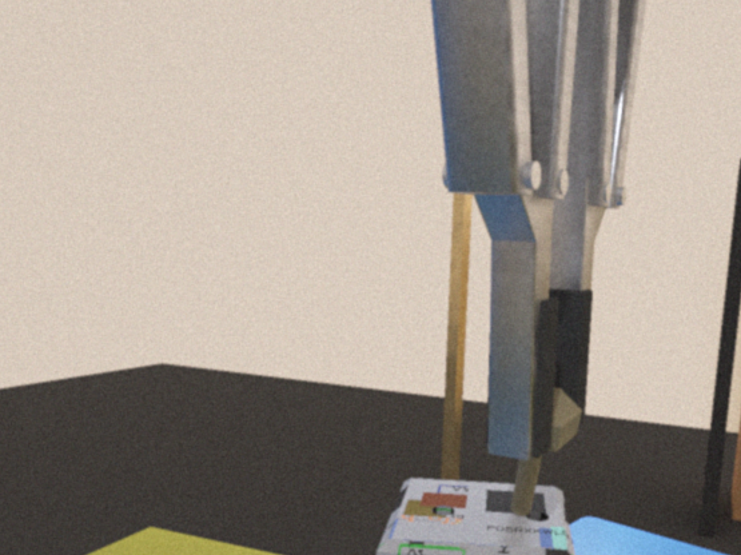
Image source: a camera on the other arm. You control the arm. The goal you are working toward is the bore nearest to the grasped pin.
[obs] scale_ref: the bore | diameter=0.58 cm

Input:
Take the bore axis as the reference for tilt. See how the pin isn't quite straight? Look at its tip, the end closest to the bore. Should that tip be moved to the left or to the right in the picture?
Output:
Right
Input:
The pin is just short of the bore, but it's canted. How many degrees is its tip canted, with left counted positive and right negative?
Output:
+6°
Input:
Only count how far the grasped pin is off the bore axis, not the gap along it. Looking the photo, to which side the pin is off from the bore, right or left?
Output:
Left
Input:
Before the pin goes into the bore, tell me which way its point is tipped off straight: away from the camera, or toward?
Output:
Away
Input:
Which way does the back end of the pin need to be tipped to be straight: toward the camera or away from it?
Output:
The back end needs to be tipped away from the camera.
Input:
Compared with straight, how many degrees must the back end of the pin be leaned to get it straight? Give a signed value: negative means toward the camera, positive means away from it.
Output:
+17°
